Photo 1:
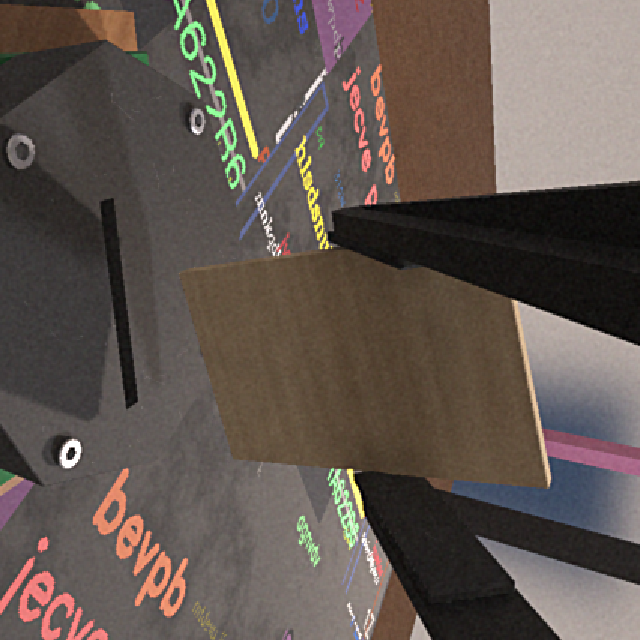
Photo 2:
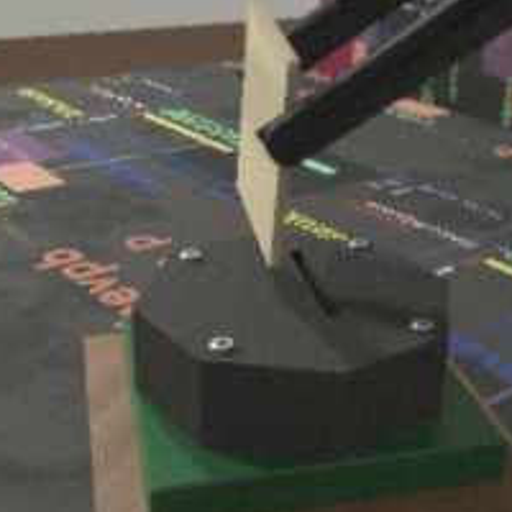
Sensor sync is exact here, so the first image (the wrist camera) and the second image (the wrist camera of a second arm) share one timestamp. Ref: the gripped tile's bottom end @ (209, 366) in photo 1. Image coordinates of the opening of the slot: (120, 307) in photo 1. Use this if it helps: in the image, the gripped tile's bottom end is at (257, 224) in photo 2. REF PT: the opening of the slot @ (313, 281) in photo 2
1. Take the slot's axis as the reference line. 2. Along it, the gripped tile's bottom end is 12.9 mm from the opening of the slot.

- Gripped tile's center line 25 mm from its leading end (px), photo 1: (305, 364)
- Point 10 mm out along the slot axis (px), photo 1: (156, 313)
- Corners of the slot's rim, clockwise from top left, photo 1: (99, 201), (113, 197), (138, 401), (126, 409)
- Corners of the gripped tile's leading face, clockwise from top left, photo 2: (237, 186), (246, 186), (279, 267), (269, 268)
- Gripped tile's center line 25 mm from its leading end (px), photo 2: (262, 155)
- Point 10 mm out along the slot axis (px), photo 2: (314, 251)
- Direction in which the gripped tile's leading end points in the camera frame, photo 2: [-0.14, 0.83, 0.55]
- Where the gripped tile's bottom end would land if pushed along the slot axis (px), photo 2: (256, 261)
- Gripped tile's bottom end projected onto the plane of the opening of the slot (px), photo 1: (165, 356)

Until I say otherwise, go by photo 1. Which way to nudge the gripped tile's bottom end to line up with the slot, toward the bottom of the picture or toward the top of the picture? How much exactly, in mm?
9.3 mm up

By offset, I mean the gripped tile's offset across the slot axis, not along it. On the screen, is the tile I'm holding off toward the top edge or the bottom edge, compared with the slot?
bottom

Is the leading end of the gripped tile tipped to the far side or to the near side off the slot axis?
Far side

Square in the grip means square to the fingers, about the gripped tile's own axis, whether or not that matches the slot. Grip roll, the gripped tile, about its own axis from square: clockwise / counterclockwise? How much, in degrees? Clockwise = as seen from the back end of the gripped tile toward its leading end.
6° counterclockwise

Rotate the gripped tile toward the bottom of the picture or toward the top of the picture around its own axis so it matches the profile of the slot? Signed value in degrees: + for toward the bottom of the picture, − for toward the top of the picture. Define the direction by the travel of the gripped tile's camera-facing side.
-2

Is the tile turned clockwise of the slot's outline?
No.

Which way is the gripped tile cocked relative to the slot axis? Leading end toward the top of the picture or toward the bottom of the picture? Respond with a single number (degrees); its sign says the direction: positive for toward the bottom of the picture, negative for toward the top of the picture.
11

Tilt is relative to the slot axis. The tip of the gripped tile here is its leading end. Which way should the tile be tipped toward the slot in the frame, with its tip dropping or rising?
rising

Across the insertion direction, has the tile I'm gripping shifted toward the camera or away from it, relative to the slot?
It has shifted away from the camera.
